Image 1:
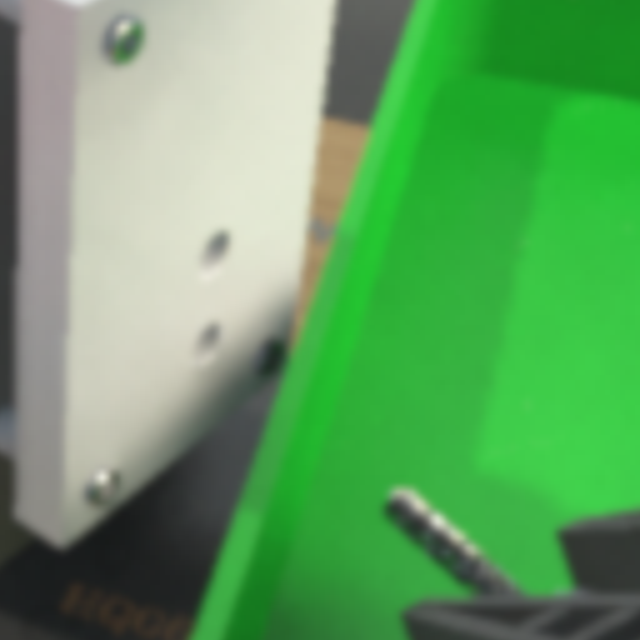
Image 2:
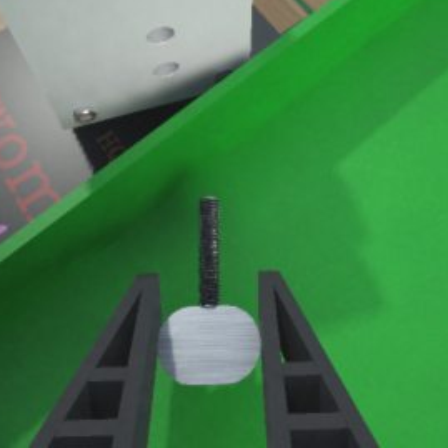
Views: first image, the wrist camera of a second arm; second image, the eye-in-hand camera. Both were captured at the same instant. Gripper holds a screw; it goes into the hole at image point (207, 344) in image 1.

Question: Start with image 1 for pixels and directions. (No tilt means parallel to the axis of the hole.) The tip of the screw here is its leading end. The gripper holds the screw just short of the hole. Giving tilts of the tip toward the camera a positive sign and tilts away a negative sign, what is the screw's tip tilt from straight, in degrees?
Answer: -10.9°

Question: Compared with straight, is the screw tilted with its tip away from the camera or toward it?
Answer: It's tilted with its tip away from the camera.

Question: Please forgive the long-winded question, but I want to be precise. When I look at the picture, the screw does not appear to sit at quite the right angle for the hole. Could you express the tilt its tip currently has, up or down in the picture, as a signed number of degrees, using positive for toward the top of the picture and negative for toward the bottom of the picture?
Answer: +10.3°

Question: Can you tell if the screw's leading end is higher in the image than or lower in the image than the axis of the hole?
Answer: Lower

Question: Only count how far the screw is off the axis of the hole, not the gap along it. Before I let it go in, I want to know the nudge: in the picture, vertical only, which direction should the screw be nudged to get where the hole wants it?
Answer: Up

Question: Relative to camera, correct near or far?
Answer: Near

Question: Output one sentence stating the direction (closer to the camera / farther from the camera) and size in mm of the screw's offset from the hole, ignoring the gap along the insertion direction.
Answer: The screw is 7.4 mm farther from the camera.

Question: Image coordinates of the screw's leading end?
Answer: (395, 503)

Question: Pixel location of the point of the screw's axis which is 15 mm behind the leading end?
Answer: (495, 591)

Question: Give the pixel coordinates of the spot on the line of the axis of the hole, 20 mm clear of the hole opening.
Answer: (359, 428)

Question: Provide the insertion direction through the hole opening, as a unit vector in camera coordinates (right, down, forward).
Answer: [-0.74, -0.42, 0.52]

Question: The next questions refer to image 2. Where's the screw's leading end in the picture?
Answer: (209, 200)

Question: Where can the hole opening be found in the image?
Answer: (166, 69)

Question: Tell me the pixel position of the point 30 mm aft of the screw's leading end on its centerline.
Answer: (209, 377)

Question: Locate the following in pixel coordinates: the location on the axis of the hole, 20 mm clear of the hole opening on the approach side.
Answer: (191, 162)

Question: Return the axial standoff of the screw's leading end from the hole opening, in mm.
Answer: 24.7 mm

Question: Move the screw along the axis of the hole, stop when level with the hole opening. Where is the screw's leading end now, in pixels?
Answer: (178, 88)

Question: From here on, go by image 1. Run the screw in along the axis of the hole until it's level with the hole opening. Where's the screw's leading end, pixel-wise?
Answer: (210, 397)
